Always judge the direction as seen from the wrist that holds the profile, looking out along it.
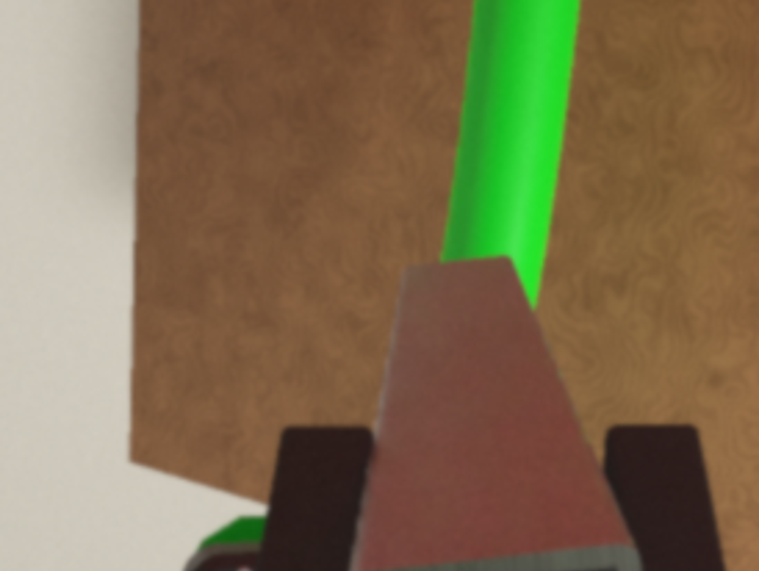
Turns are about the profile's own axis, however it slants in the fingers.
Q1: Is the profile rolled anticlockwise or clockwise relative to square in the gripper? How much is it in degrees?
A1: anticlockwise, 6 deg

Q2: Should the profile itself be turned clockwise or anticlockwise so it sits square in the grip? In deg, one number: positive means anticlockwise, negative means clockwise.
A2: -6

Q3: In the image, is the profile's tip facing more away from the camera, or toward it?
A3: away
